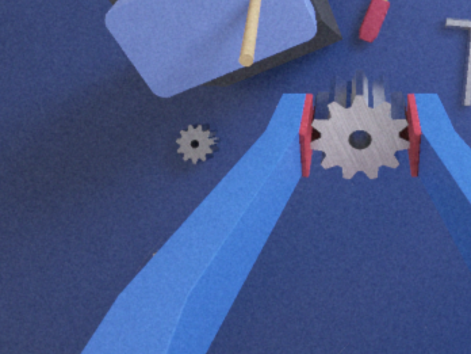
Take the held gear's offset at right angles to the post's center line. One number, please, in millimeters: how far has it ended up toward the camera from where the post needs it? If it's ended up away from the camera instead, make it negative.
+2.5 mm
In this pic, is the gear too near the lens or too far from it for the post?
Too near
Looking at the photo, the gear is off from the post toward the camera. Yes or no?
Yes
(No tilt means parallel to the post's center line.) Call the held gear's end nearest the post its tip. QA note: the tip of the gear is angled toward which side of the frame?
Right
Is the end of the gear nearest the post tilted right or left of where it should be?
right
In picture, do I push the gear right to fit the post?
No
